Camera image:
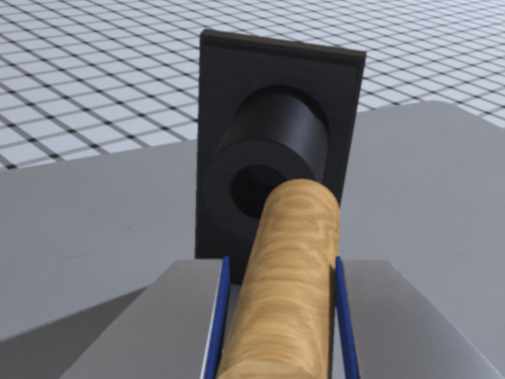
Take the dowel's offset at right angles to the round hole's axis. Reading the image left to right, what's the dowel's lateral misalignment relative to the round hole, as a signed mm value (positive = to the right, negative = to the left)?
+9 mm
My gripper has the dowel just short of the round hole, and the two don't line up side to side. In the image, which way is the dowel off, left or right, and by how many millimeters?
Right, 9 mm
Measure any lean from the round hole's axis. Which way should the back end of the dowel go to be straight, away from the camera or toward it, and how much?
Away from the camera, 3 degrees.
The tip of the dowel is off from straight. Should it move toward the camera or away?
toward
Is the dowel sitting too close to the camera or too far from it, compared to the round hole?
Too close
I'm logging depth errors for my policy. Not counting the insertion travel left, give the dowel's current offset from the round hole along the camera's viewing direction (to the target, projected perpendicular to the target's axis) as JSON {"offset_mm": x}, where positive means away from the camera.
{"offset_mm": -20}
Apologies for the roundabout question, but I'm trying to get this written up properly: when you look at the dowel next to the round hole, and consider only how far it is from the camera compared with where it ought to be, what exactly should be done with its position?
Move it farther from the camera
